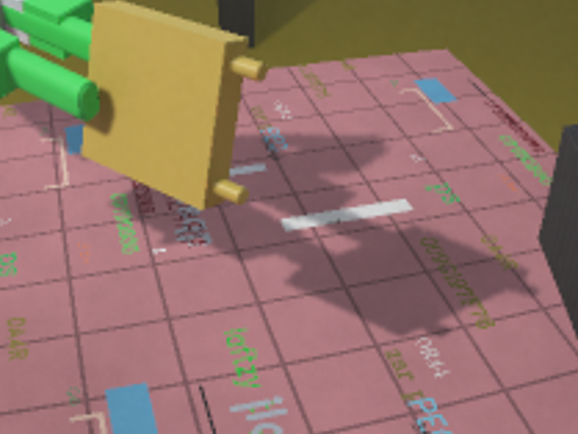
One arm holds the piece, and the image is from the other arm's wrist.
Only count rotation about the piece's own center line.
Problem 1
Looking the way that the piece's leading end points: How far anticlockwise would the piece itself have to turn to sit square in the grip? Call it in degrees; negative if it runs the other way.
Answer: -20

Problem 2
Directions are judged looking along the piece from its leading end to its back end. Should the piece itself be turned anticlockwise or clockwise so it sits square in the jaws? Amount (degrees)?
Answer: Anticlockwise, 20 degrees

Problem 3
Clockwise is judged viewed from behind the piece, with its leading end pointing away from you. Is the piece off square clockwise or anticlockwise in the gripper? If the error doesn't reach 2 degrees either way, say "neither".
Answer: Anticlockwise

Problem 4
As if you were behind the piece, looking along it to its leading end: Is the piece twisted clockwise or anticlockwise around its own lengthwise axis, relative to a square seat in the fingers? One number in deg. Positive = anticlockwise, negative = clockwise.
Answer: 20
